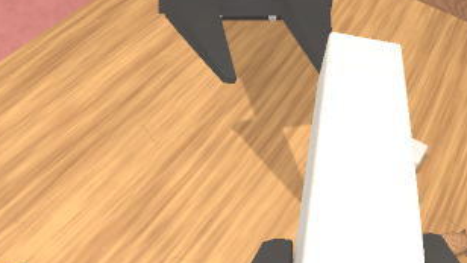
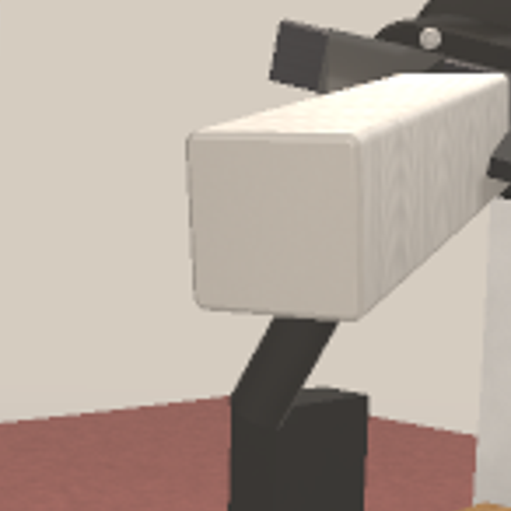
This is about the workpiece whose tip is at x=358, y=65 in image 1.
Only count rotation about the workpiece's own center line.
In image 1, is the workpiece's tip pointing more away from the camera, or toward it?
away
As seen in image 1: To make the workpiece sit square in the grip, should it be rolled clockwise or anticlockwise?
anticlockwise
